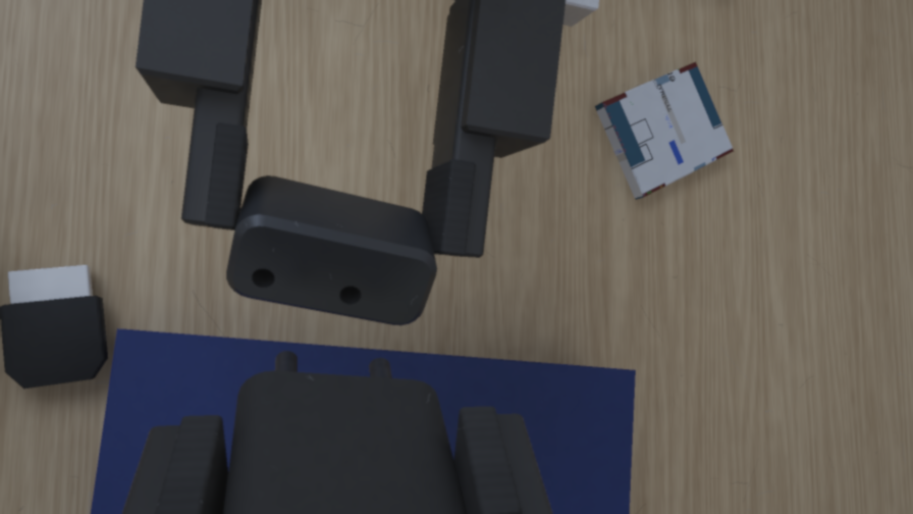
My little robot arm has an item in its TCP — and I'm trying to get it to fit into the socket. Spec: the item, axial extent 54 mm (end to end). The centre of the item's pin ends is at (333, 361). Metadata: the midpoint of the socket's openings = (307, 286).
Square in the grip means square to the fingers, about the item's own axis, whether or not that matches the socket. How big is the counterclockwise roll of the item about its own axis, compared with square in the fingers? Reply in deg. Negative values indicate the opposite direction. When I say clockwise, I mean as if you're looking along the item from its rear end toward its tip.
-9

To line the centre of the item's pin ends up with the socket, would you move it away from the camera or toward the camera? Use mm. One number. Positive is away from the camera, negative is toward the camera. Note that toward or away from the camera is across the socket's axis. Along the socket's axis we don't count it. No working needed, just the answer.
-8.1

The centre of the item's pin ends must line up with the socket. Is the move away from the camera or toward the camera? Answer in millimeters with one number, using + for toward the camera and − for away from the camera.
8.1

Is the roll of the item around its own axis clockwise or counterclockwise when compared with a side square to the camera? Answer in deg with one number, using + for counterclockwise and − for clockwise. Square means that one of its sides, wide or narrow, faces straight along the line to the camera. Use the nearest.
-11

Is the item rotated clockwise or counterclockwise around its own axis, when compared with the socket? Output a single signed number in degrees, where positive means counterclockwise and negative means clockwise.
5
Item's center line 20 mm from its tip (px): (338, 428)
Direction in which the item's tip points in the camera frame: [-0.19, -0.49, 0.85]
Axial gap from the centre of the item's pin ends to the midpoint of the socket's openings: 15.3 mm
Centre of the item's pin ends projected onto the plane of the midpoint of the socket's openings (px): (334, 318)
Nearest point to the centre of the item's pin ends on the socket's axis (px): (303, 328)
